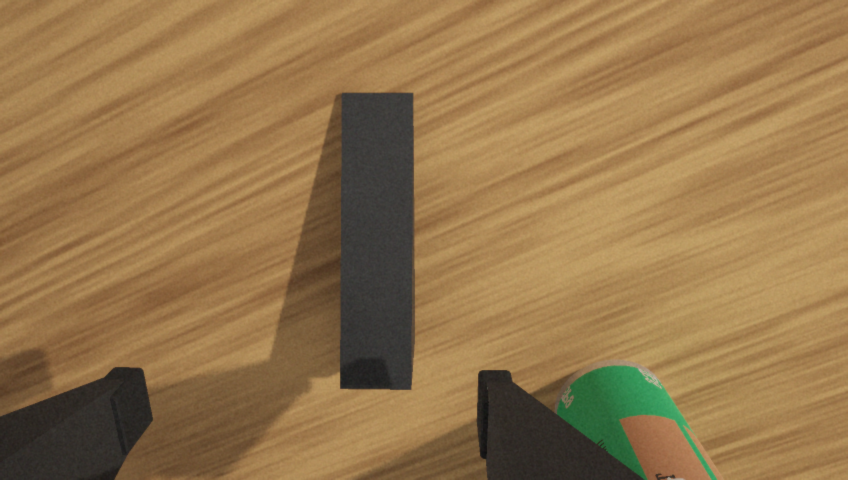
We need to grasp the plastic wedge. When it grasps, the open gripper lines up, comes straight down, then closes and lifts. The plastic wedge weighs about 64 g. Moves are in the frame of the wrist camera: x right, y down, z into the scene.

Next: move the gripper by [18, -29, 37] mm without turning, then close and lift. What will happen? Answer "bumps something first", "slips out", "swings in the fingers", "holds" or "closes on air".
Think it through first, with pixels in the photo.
Open fingertips: [241, 292] and [514, 294]
Their height above the table: 35 mm
Way in: clear.
Between the pads: nothing. They close 4 mm short of it.
Answer: closes on air

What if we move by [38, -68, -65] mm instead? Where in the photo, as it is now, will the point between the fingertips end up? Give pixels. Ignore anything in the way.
[434, 148]

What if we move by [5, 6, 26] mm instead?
[340, 393]

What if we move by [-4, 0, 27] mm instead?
[314, 375]

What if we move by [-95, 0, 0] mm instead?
[15, 396]
